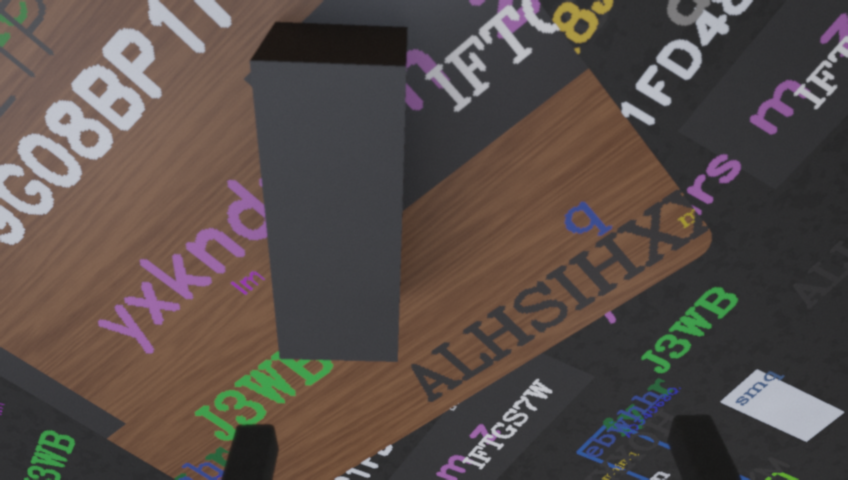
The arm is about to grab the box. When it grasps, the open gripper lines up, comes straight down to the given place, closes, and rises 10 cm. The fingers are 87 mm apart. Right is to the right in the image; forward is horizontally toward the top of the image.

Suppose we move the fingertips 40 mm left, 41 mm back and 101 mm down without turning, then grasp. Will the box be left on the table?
No

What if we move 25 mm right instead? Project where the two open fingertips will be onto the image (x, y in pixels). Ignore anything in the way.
[390, 434] and [782, 426]

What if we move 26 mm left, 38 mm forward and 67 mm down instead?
[208, 150] and [525, 143]
